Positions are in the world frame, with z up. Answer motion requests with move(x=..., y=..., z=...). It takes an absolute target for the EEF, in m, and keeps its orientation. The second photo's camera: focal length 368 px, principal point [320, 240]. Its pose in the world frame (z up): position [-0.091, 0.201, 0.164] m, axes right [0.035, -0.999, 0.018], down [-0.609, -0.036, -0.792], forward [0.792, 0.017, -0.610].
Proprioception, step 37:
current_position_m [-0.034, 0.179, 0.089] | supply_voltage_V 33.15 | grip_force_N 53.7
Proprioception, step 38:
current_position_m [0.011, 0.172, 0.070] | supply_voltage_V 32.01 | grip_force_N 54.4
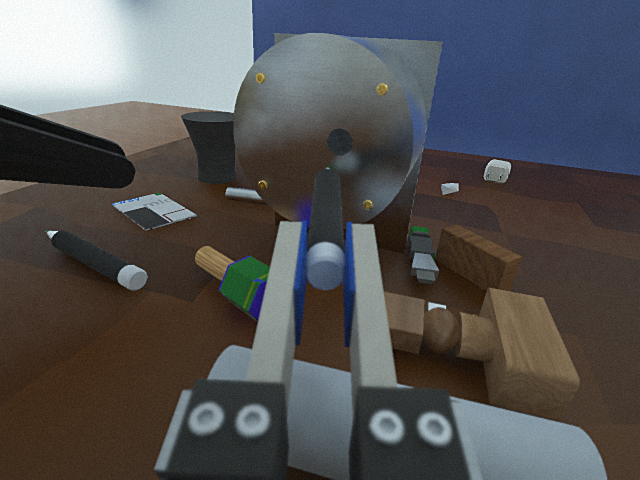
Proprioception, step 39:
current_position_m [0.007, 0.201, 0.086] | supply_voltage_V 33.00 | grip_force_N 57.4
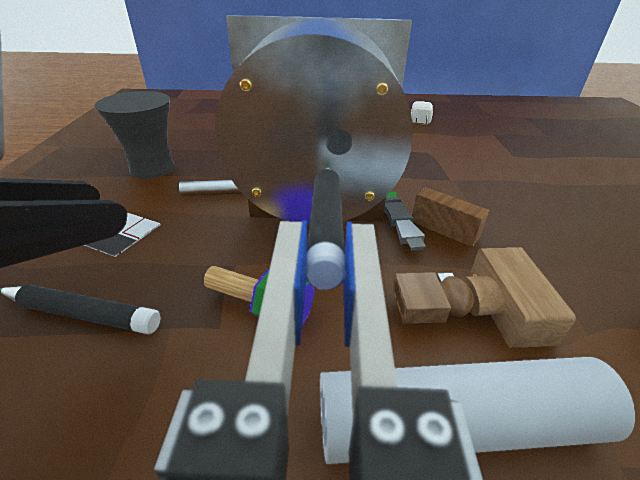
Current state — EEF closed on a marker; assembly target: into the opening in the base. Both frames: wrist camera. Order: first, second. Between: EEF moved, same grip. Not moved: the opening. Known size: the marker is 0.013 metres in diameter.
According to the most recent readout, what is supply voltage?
33.00 V
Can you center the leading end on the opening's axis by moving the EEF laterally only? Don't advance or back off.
move(x=0.007, y=0.195, z=0.101)
